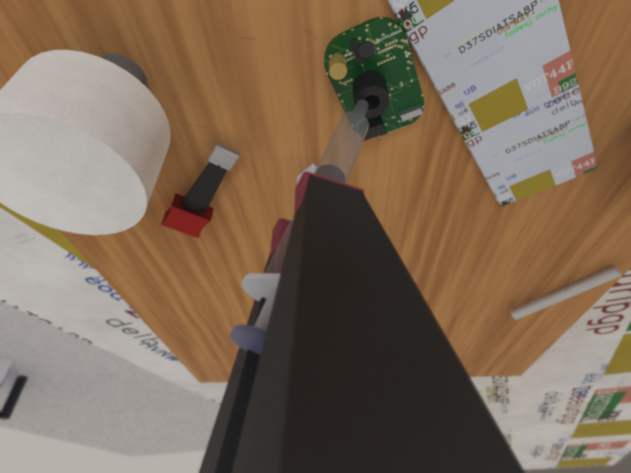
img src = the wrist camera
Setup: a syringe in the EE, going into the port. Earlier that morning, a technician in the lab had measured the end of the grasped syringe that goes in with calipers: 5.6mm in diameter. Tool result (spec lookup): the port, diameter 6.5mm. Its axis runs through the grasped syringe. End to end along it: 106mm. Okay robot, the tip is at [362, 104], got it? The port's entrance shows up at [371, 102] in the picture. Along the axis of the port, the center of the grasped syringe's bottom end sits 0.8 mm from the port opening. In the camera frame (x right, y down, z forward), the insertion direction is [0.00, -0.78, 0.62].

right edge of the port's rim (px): [380, 100]
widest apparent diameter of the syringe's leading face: 11 px
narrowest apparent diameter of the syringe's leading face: 10 px
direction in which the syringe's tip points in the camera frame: [0.31, -0.74, 0.60]
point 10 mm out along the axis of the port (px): [374, 117]
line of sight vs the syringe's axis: 33°
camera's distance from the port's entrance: 16.6 cm
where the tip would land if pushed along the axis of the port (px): [362, 103]

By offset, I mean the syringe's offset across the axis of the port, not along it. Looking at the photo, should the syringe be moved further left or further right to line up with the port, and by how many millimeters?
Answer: Further right, 4 mm

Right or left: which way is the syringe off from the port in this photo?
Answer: It's off to the left.

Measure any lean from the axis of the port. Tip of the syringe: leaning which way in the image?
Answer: Right

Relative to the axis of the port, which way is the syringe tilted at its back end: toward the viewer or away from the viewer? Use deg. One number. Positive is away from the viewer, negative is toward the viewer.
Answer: -5
